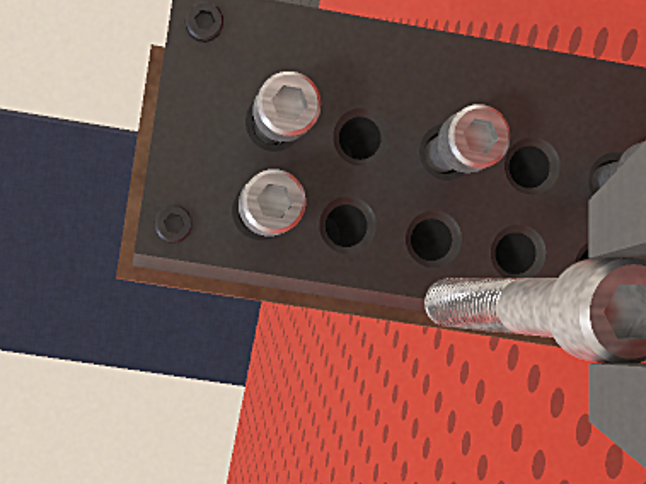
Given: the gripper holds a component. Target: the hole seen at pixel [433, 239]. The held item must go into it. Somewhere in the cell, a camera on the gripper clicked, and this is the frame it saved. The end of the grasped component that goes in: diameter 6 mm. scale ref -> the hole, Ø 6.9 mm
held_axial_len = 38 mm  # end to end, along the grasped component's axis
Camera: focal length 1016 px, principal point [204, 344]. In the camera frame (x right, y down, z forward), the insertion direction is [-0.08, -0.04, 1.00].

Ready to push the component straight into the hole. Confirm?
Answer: No. Swing the component's rear end 2° toward the top of the picture and 6° nearer to the camera, pivoting on its tip. Move the component 8.9 mm toward the top of the picture and 12.0 mm further from the camera. Then push it straight in.
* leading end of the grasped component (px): [446, 302]
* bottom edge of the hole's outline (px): [436, 260]
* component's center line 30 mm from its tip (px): [581, 309]
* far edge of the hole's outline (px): [454, 236]
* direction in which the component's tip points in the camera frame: [-0.19, -0.06, 0.98]
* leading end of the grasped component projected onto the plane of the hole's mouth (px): [367, 303]
